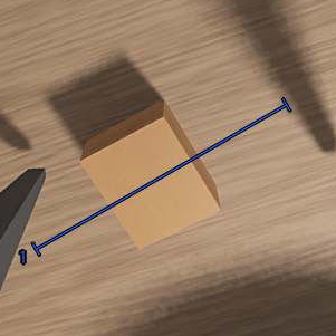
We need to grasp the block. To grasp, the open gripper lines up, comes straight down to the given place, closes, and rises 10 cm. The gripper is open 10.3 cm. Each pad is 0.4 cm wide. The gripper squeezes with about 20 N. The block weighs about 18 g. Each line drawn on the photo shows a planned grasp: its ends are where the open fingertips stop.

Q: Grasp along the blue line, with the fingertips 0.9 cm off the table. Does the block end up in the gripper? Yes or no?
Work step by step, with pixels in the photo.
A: Open fingertips: (36, 249) and (286, 104)
Way in: clear.
The fingers overlap it by 0.7 cm from their tips.
Width at the pads: 3.1 cm
Once gripped, the pads press on it head-on.
Weight: about 18 g
Center of mass: (151, 173), 0.2 cm horizontally from the middle of where it's gripped
The pads can hold that.
Answer: Yes
